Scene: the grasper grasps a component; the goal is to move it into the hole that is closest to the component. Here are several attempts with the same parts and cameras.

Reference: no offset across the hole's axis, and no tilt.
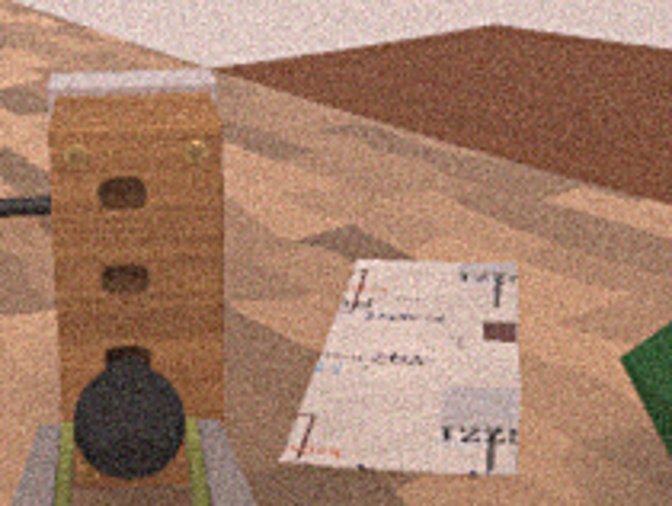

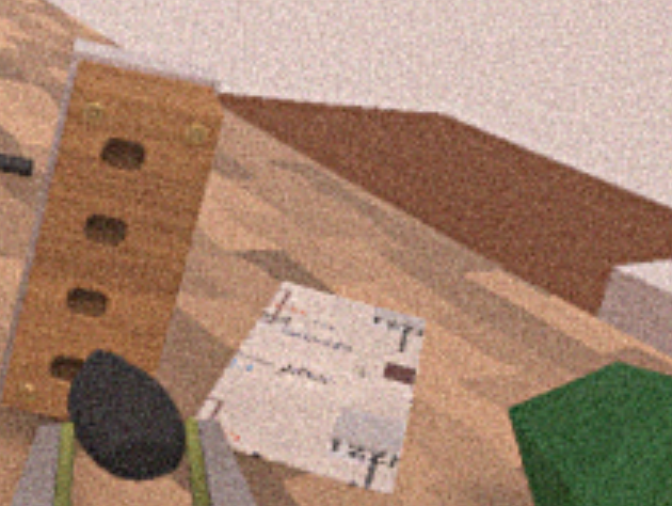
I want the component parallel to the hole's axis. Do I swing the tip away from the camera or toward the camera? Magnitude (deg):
away, 4.1°
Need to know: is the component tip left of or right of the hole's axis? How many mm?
right, 3 mm
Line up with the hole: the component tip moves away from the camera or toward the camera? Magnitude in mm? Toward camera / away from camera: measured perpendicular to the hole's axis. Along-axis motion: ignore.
away, 1 mm
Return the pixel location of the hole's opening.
(87, 303)

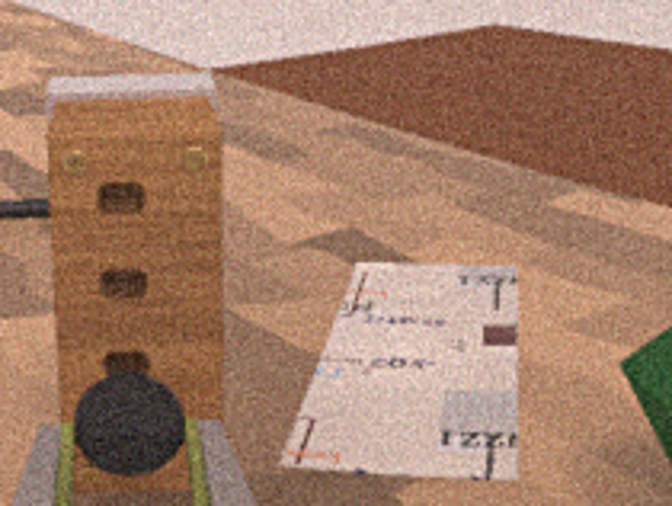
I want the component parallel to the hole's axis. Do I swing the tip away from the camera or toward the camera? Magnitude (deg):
toward, 5.8°
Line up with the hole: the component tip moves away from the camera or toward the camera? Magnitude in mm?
toward, 2 mm
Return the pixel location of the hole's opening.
(126, 366)

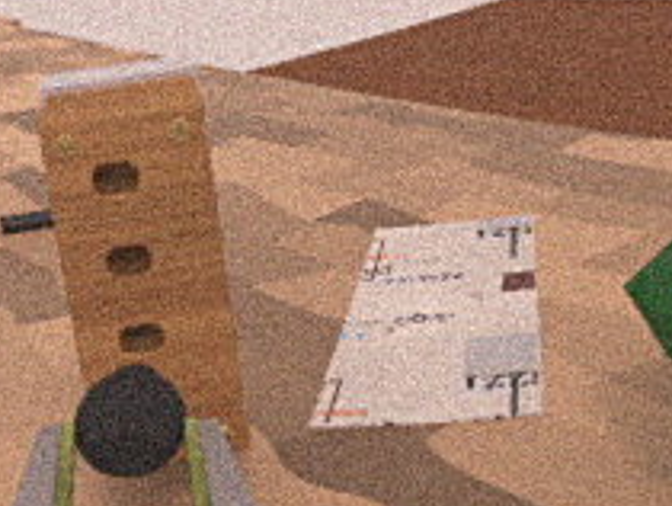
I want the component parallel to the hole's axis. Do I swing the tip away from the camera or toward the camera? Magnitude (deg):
toward, 2.1°
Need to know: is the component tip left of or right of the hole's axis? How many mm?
left, 1 mm
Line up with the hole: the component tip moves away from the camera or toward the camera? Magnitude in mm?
toward, 2 mm
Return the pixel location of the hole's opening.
(141, 340)

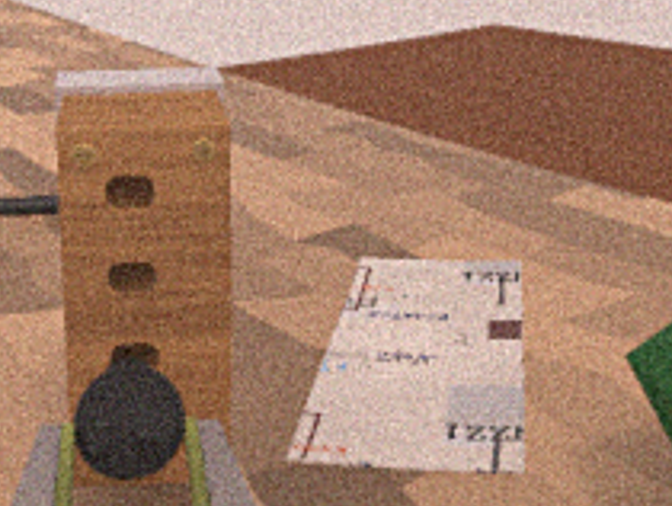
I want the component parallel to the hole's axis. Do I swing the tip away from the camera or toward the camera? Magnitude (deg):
0.0°
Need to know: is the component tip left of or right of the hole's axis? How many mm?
left, 2 mm
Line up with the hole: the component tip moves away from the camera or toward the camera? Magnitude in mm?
0 mm
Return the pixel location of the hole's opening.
(134, 359)

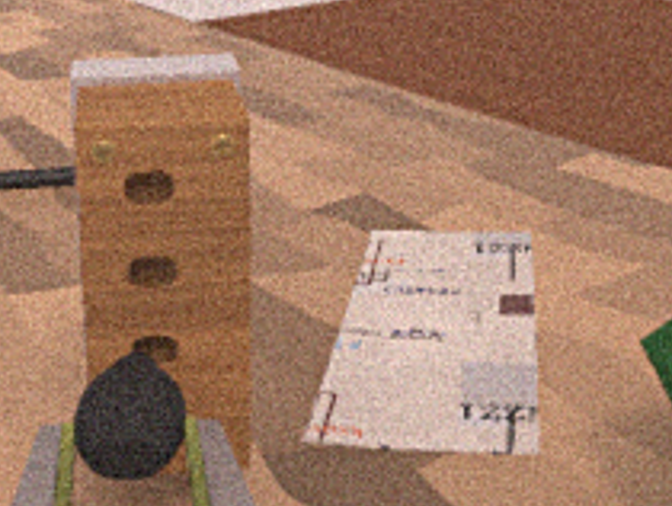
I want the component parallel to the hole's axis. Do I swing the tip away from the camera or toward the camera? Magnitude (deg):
toward, 0.3°
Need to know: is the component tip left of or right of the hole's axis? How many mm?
left, 4 mm
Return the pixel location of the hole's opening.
(155, 352)

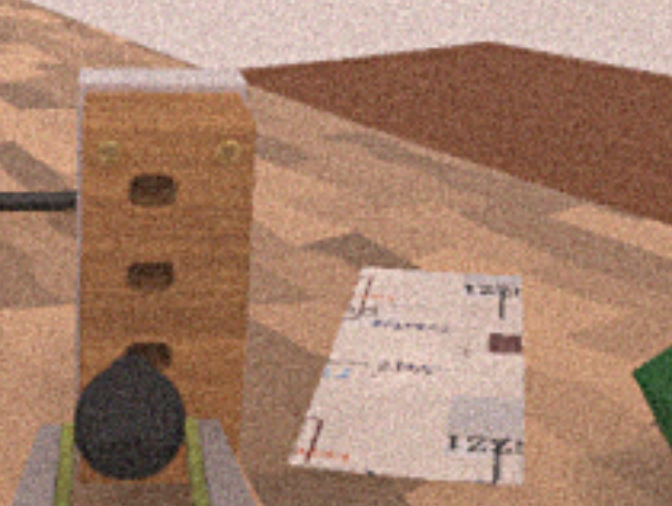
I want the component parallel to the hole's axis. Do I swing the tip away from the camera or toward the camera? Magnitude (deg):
away, 1.4°
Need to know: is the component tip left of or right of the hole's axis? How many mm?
left, 4 mm
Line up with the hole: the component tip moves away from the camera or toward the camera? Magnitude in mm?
0 mm
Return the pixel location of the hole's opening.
(148, 358)

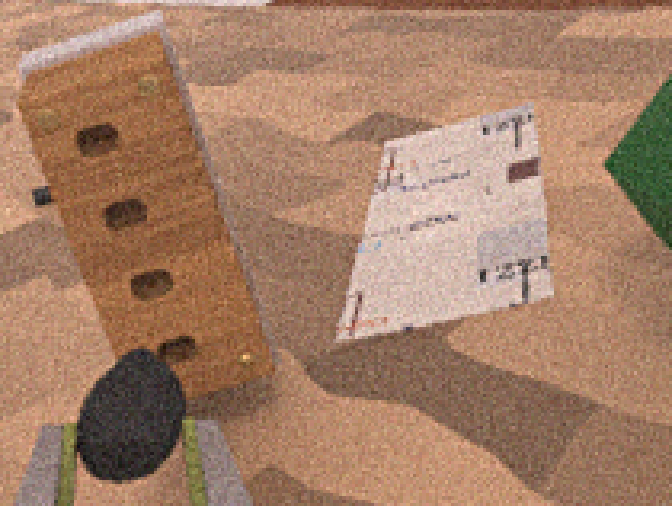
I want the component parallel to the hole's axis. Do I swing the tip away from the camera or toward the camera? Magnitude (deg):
away, 3.1°
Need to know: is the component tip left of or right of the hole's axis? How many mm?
left, 4 mm
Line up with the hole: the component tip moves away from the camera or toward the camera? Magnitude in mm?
toward, 3 mm
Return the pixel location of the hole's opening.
(152, 286)
